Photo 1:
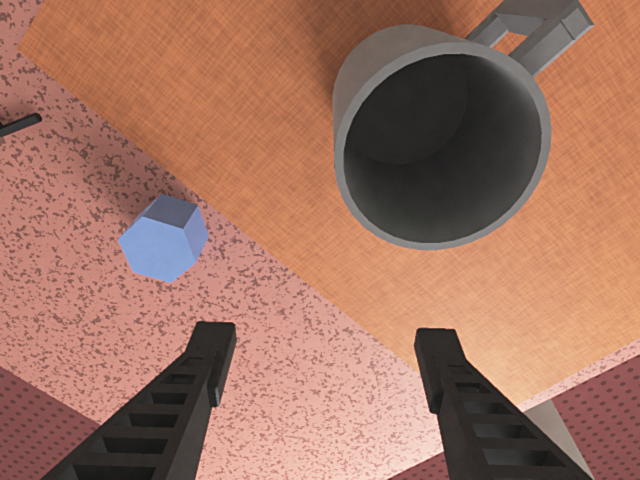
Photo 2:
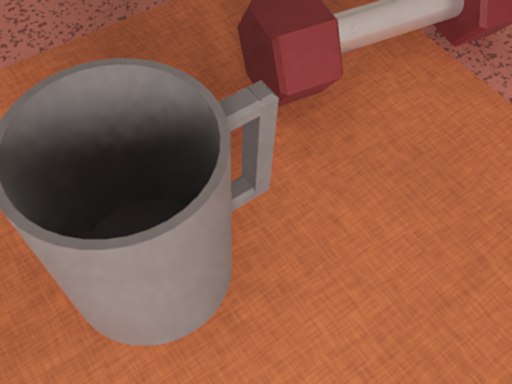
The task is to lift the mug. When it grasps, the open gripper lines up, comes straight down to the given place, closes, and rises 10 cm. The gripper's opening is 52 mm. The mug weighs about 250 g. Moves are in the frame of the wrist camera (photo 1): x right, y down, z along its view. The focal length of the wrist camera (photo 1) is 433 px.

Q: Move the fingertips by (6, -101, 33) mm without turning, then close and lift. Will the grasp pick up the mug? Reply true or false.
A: false
